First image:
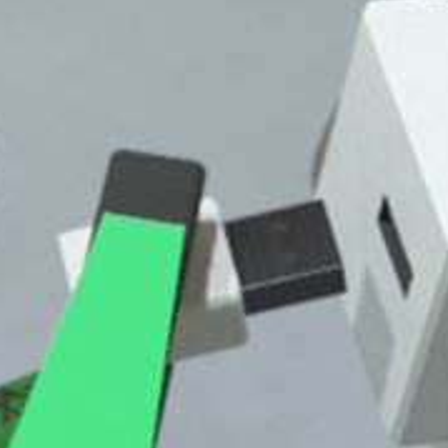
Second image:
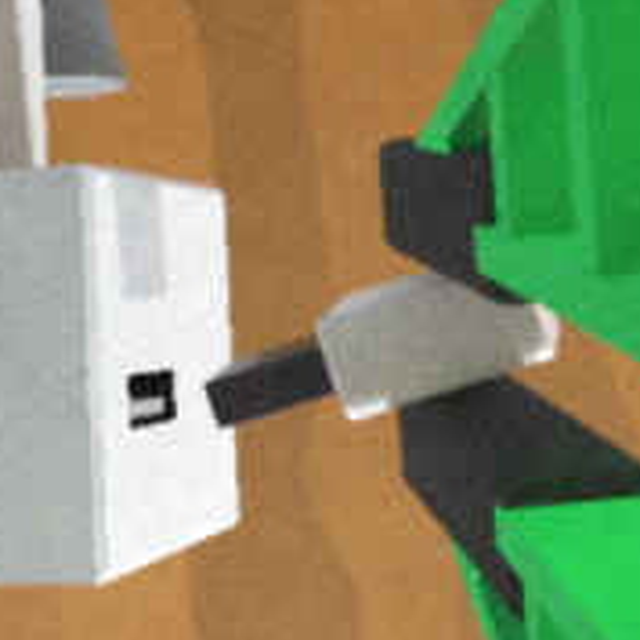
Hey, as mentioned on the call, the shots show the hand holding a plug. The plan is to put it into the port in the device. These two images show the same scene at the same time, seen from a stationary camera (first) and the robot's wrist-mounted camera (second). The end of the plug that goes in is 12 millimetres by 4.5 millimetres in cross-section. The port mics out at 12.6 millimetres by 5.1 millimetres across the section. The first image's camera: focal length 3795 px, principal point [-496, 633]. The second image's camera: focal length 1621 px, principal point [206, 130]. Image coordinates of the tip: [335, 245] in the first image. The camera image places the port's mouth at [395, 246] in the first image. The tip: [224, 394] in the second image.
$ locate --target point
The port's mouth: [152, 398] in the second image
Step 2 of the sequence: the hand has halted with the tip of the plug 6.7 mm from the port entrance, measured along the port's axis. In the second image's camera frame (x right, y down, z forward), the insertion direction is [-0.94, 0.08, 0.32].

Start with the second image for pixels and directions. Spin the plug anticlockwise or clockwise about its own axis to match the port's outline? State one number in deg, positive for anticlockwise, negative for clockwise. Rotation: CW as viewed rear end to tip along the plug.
-8.4
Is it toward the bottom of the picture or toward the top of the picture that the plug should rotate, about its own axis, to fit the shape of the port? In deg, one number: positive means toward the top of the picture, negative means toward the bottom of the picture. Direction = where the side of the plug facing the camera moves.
8.4
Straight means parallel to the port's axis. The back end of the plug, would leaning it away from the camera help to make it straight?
No
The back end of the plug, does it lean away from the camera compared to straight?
Yes
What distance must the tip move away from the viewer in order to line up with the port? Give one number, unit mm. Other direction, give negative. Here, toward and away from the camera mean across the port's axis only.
-1.2
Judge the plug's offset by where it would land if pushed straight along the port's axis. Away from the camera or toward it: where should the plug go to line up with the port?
Toward it
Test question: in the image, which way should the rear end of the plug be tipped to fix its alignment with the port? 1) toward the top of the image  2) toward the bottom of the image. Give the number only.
2
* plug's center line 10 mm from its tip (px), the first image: [249, 265]
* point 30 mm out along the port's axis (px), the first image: [139, 273]
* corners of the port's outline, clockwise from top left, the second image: [126, 374], [174, 367], [177, 420], [128, 431]
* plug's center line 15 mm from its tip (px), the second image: [376, 346]
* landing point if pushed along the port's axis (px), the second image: [157, 396]
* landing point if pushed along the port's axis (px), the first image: [392, 239]
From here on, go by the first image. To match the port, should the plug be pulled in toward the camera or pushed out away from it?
Pulled in
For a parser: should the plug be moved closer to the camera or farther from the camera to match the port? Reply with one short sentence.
It should be moved closer to the camera.
